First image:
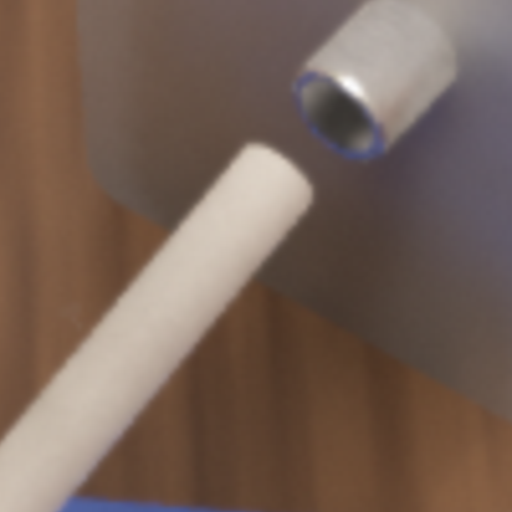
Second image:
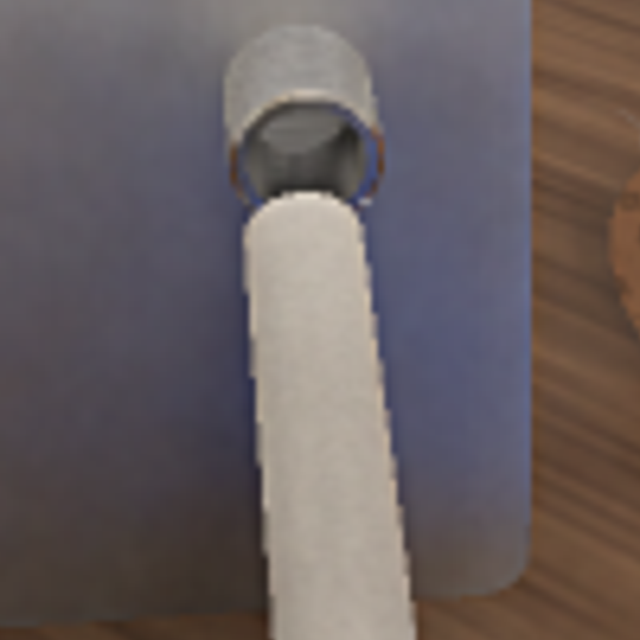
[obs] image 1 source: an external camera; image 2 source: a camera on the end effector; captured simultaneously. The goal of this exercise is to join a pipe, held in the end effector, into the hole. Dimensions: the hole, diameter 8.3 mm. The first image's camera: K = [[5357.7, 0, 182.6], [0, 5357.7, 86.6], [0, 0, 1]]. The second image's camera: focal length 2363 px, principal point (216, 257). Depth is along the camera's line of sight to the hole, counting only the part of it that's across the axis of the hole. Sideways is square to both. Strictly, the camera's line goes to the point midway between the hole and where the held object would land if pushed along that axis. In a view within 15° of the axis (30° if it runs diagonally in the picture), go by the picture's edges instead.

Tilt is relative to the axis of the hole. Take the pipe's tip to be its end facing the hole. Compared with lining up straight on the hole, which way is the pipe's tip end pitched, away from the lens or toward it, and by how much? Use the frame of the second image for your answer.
Toward the lens, 11°

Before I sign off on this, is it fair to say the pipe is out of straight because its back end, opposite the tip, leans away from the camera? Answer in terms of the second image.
Yes

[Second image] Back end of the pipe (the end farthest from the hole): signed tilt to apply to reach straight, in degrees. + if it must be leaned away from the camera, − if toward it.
-11°

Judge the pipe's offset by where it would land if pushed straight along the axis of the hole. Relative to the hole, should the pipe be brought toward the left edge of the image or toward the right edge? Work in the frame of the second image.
It should be brought toward the right edge.

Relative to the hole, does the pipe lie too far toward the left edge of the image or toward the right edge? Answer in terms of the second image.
It lies too far toward the left edge.

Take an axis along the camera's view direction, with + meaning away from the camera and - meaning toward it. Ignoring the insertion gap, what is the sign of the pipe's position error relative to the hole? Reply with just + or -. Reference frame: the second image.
+

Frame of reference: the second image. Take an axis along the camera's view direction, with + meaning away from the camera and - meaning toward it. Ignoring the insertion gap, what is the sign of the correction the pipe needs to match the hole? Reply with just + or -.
-

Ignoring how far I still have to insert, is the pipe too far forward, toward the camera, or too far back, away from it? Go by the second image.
It's too far back.
